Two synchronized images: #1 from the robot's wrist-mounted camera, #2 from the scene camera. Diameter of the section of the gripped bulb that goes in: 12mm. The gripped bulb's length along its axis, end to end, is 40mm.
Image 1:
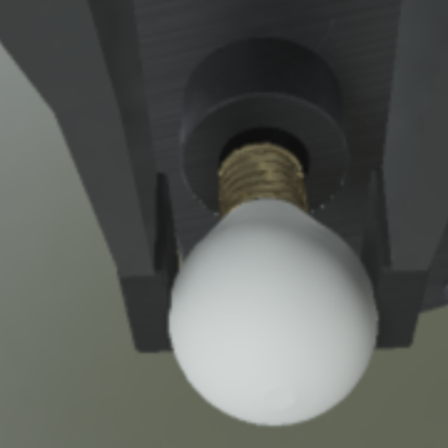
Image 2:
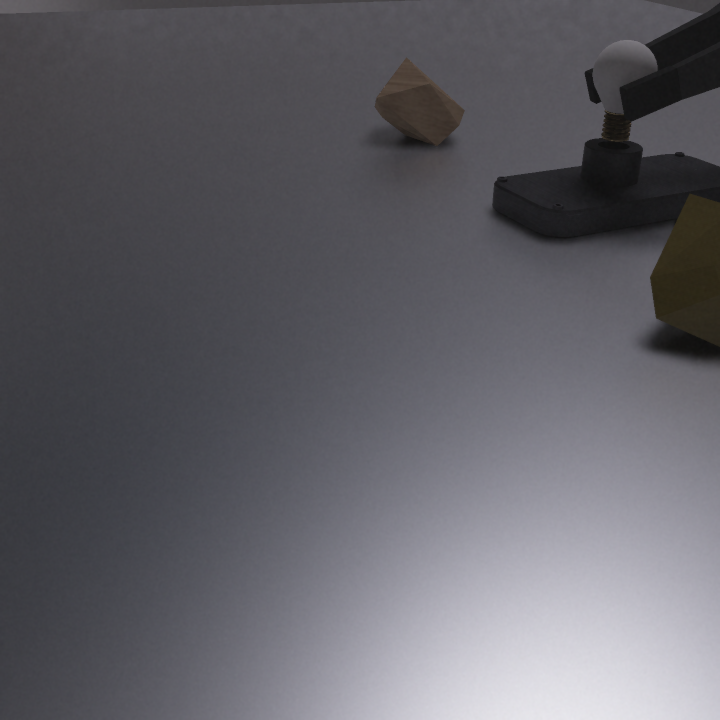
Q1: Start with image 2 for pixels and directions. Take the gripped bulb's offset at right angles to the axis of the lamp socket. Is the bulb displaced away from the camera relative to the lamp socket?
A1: Yes

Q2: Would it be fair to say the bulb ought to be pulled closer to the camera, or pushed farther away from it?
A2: pulled

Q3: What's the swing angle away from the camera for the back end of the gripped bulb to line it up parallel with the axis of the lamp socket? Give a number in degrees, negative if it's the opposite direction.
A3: 2

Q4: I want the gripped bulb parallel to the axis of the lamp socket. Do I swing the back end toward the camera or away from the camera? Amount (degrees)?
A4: Away, 2 degrees
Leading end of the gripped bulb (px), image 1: [260, 174]
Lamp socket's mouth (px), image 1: [264, 163]
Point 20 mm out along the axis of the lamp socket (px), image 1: [267, 260]
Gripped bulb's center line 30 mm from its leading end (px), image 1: [274, 334]
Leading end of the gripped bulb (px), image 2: [615, 138]
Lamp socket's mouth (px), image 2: [613, 145]
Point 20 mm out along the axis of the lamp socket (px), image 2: [620, 97]
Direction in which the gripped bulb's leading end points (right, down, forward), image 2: [-0.02, 0.87, 0.50]
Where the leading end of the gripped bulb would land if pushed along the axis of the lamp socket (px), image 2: [614, 144]
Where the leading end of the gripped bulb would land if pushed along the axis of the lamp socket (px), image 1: [259, 161]
